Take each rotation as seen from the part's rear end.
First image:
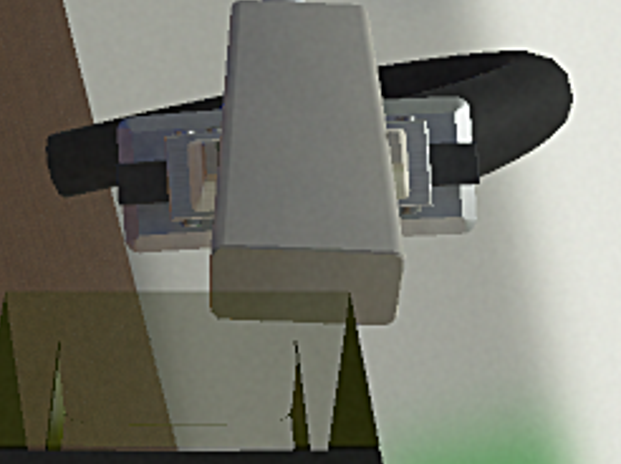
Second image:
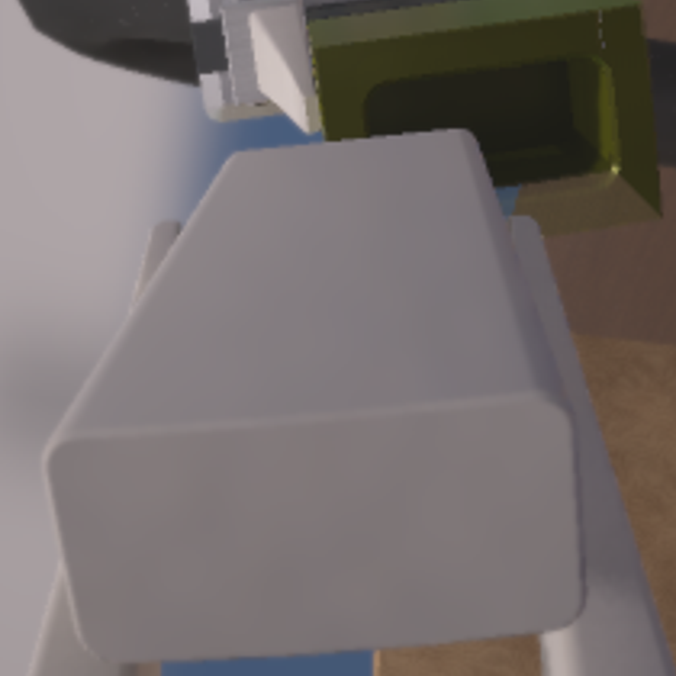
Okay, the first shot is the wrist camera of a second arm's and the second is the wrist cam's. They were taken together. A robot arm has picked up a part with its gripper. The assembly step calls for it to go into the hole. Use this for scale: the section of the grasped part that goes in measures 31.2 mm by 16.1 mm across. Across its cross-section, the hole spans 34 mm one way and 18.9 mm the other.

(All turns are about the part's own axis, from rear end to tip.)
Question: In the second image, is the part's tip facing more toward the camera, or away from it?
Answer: Away

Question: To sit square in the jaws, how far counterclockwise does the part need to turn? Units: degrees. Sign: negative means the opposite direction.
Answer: -6

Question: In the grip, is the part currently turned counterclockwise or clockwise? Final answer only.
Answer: Counterclockwise
